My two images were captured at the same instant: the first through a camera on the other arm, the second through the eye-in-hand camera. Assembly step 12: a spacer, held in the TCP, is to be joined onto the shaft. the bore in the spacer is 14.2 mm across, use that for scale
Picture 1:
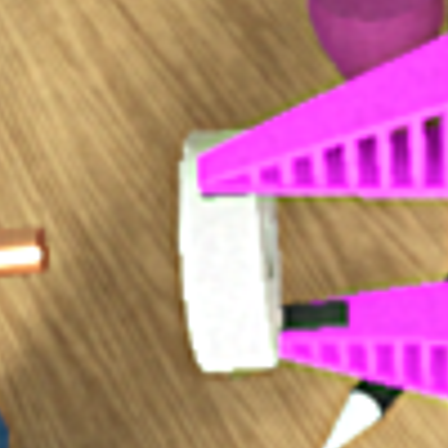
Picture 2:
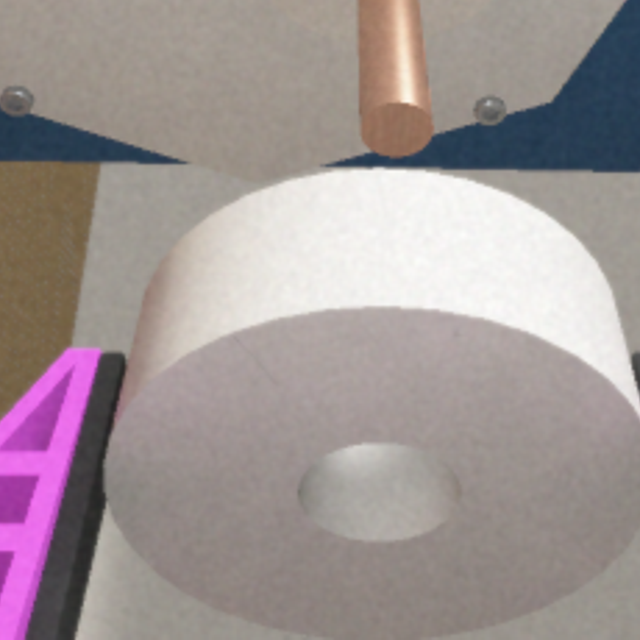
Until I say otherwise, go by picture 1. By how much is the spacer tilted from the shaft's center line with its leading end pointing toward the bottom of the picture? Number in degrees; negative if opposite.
-2

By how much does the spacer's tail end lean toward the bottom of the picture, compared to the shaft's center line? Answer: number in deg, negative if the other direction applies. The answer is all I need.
2

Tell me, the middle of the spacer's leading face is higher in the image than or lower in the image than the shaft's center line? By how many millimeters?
Lower, 4 mm

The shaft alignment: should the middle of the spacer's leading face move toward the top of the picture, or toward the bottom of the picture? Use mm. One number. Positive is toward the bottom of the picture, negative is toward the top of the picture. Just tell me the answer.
-4

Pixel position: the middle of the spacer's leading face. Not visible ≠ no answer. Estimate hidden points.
(199, 251)

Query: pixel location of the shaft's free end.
(42, 249)

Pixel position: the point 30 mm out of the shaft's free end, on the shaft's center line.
(190, 233)

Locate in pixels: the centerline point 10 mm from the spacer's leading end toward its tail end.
(248, 248)

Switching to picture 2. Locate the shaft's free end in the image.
(396, 130)

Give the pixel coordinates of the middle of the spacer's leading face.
(377, 344)

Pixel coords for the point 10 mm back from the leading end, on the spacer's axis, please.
(378, 445)

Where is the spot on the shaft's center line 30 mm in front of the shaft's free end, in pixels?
(412, 347)

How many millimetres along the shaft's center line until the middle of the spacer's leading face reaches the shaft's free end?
31 mm

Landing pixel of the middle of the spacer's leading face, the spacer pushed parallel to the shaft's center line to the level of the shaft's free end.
(369, 118)

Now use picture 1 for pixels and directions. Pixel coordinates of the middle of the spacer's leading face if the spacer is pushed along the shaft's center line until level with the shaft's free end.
(46, 267)

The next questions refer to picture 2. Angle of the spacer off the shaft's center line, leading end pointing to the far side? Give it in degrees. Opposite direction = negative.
2

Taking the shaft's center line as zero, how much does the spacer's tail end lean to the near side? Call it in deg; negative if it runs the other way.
2

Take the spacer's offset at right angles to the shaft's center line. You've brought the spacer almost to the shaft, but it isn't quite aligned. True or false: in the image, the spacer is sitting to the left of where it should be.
True

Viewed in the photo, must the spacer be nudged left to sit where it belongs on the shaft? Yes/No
No
